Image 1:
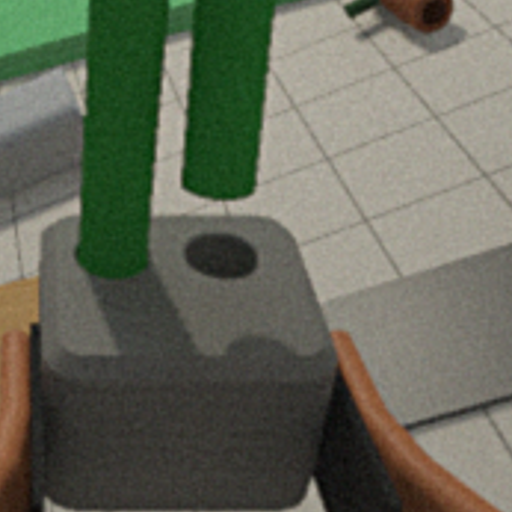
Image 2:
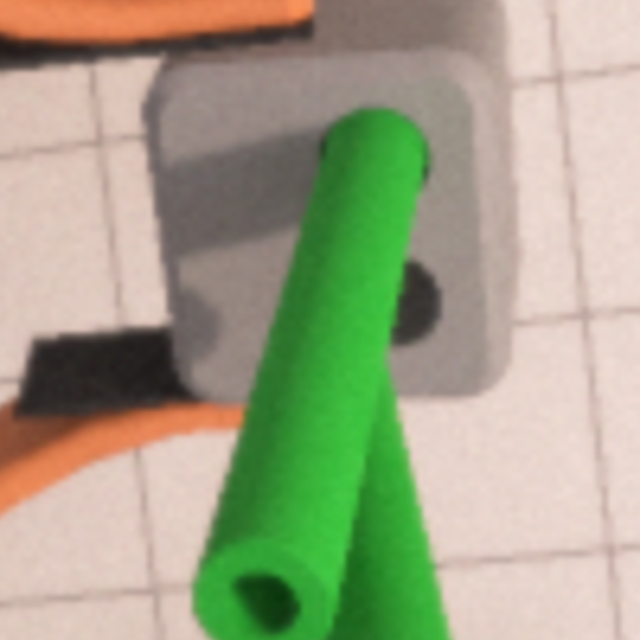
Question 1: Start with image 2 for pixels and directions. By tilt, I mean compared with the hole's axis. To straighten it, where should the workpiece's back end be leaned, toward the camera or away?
It should be leaned away from the camera.
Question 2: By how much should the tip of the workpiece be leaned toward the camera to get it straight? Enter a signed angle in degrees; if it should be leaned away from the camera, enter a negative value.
3°
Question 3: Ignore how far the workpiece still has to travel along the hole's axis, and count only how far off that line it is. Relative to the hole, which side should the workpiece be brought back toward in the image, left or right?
Right
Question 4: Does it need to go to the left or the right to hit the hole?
right
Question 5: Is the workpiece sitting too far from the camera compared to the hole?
No
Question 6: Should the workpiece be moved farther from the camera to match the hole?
Yes
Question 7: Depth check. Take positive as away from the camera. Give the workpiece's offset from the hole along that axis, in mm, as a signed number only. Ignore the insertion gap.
-1.4
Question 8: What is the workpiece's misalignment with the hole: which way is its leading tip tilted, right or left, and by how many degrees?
Left, 10 degrees
